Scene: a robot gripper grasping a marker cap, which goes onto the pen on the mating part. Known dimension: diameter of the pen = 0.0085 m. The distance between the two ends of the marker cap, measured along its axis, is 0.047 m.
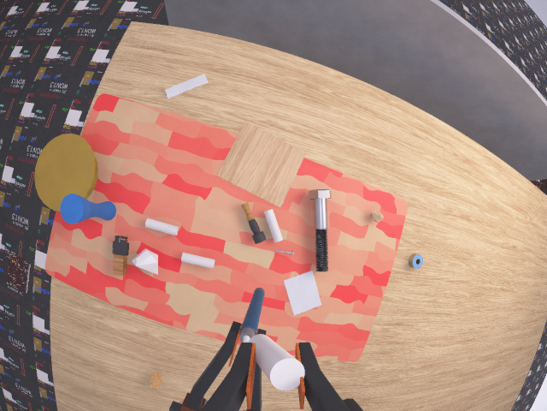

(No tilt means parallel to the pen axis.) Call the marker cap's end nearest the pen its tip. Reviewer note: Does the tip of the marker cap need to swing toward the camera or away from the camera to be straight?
The tip needs to swing 15° toward the camera.
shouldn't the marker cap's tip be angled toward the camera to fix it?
yes
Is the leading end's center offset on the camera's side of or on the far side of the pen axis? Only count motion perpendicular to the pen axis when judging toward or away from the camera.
Camera's side
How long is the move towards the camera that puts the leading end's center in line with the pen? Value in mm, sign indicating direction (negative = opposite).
-1.9
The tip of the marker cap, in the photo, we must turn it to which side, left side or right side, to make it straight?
right
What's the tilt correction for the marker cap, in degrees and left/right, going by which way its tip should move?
13° right
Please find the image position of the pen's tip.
(245, 342)
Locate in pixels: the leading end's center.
(260, 345)
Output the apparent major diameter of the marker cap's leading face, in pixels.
25 px
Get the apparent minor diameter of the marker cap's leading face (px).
23 px
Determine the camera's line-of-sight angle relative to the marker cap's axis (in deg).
19°
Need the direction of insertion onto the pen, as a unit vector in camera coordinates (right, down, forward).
[0.02, 0.07, 1.00]
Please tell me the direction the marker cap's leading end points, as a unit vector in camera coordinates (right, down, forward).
[-0.26, 0.26, 0.93]
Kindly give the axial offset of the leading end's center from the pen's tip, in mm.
4.4 mm
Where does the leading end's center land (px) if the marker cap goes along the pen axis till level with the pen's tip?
(260, 342)
